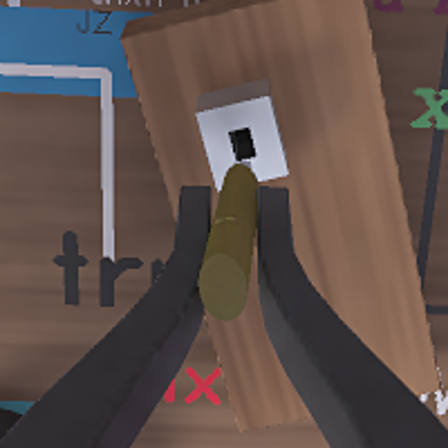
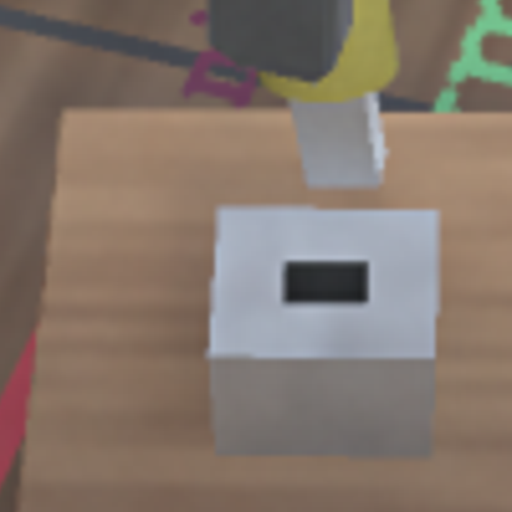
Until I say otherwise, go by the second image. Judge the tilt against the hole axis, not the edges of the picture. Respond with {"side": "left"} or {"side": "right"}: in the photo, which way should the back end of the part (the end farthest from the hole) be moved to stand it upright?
{"side": "right"}

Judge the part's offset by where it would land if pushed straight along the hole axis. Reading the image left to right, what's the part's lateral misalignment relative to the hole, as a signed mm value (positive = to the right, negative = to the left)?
+1.2 mm

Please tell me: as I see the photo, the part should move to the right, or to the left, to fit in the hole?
To the left

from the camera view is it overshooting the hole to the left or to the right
to the right

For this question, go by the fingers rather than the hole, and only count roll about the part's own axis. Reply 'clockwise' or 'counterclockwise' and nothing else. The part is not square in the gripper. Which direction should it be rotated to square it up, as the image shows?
clockwise

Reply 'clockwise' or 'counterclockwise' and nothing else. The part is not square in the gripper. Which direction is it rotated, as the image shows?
counterclockwise

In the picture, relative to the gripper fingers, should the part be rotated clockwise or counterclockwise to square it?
It should be rotated clockwise.
